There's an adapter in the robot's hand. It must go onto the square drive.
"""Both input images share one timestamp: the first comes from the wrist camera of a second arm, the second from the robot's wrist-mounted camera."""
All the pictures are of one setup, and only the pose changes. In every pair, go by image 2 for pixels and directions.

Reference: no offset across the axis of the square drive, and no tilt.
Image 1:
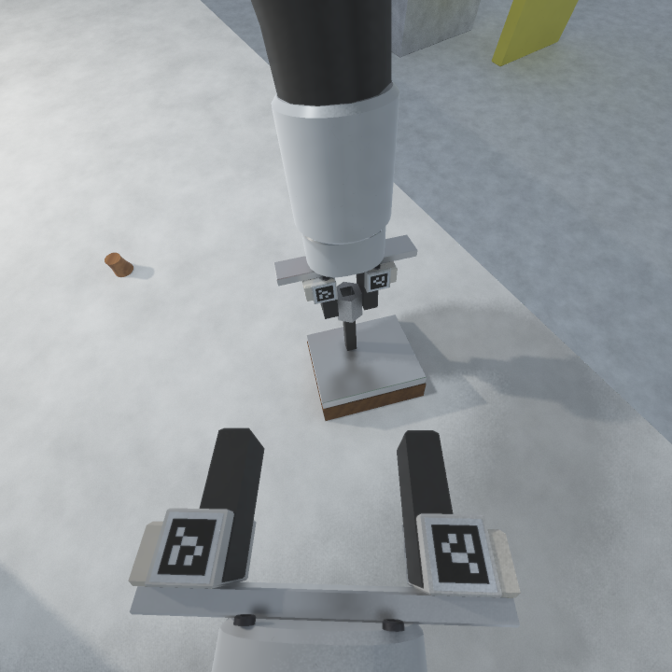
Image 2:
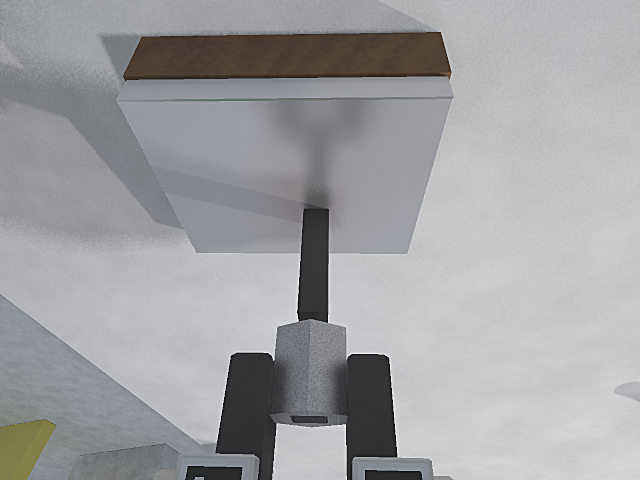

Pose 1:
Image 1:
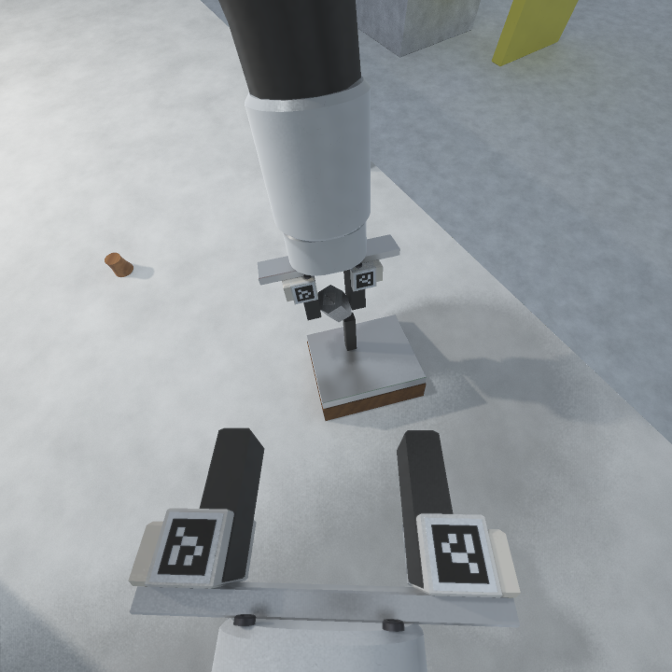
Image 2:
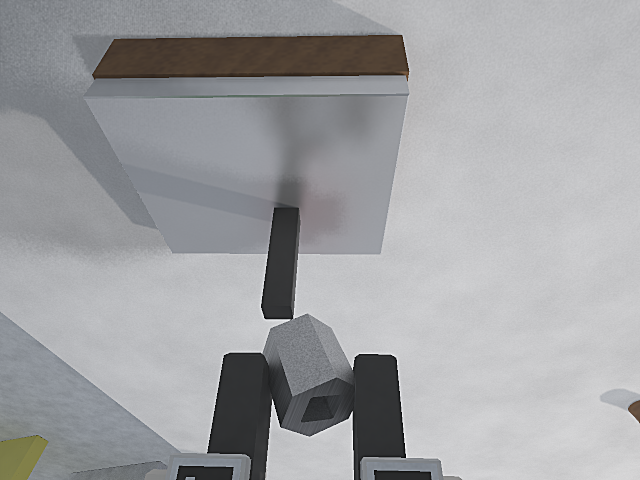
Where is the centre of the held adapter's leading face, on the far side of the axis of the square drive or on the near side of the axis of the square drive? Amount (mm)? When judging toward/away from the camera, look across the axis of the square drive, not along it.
3.1 mm to the far side
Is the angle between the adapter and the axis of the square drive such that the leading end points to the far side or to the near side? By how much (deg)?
22° to the far side

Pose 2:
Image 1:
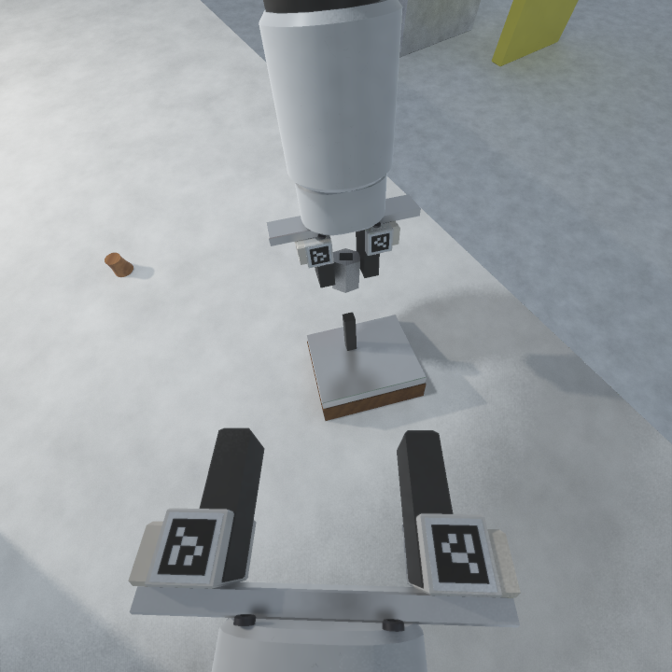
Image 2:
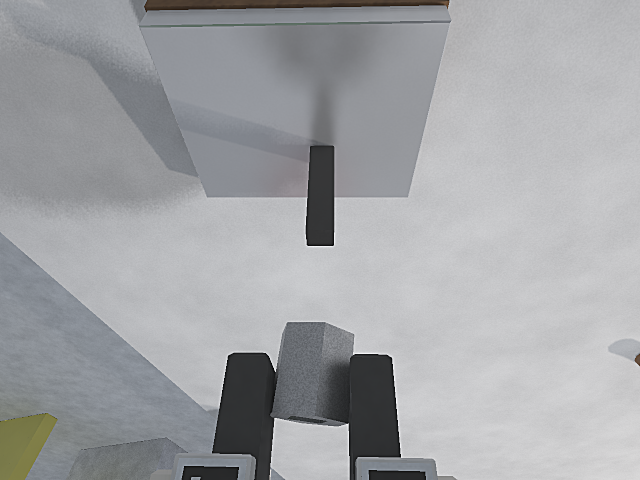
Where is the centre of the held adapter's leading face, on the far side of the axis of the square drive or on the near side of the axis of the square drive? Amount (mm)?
7.2 mm to the far side
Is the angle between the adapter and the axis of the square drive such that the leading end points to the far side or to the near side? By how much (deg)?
4° to the near side
